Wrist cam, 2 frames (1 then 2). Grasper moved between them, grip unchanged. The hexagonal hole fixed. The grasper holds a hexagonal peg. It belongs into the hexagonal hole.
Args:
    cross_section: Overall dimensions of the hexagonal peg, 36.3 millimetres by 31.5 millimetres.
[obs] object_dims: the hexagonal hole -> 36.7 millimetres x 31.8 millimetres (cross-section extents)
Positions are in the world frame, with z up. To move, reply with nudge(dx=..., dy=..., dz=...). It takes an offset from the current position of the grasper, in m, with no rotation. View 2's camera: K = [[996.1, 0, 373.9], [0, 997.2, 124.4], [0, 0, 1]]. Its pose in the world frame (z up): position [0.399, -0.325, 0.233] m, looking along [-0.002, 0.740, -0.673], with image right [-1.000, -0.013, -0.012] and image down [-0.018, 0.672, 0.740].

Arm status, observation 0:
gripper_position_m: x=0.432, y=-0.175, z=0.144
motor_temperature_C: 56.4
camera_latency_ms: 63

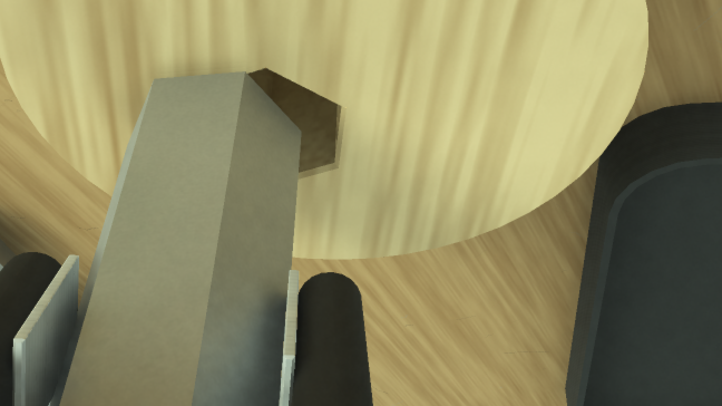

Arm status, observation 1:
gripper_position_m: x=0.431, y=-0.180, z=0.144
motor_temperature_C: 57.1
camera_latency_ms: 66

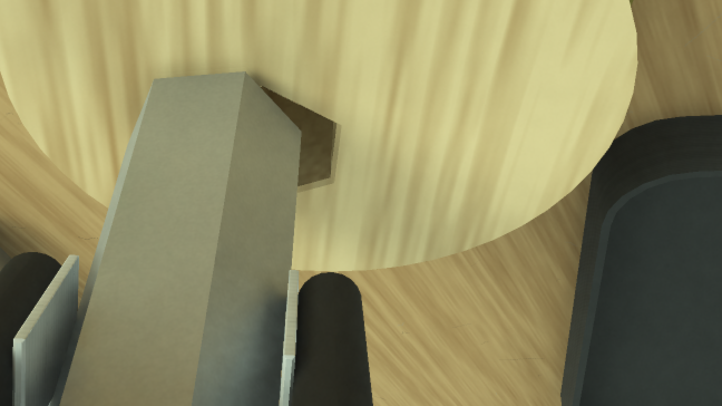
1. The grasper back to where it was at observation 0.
nudge(dx=0.001, dy=0.005, dz=0.000)
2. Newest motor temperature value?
57.1 C
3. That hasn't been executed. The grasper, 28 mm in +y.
nudge(dx=0.000, dy=0.028, dz=0.000)
